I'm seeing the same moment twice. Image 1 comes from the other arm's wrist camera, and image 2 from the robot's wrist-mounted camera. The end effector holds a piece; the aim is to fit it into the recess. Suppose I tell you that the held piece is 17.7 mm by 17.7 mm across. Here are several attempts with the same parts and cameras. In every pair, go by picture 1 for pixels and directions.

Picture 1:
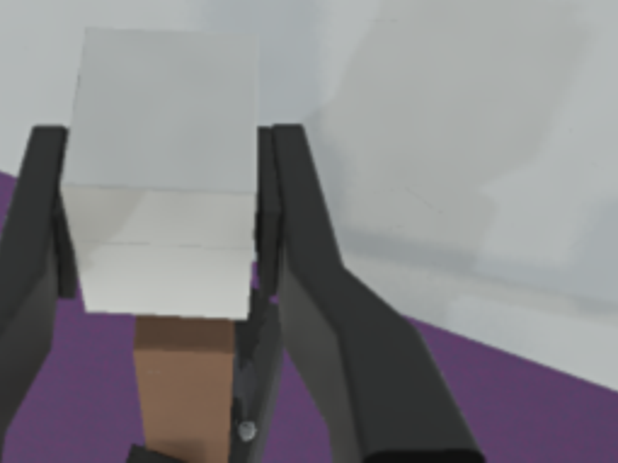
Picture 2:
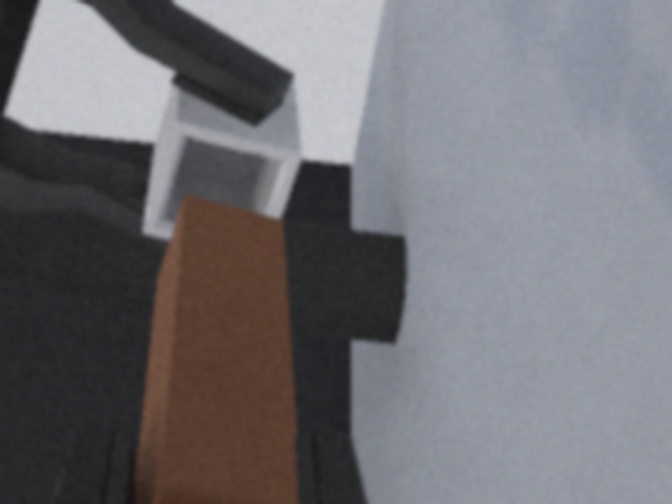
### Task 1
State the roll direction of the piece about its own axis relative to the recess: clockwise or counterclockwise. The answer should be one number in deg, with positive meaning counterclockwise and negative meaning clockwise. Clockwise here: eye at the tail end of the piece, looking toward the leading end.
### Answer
-0.6
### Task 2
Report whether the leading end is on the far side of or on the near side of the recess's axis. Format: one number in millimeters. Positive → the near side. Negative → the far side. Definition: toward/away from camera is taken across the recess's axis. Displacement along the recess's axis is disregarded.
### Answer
0.7
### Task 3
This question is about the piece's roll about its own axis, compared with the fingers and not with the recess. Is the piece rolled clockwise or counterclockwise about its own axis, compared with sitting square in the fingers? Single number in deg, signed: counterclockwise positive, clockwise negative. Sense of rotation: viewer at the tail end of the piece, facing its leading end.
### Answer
-15.0
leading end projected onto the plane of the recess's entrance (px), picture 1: (183, 241)

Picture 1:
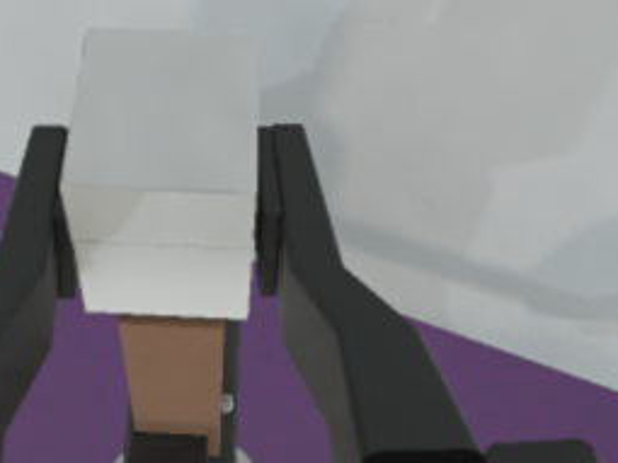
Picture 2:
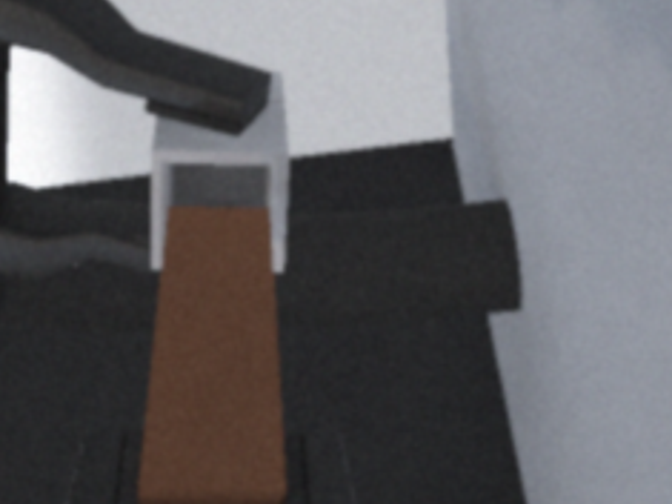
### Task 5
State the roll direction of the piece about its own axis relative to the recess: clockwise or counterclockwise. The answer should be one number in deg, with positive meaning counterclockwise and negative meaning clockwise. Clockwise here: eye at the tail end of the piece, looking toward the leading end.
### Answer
0.0
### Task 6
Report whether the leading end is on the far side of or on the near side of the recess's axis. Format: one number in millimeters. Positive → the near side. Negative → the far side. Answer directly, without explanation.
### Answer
0.0
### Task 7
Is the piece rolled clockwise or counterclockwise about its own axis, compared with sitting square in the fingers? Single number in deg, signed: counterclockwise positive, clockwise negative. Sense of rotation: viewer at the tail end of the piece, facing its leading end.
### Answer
0.0
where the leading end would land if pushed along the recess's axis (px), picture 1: (172, 237)
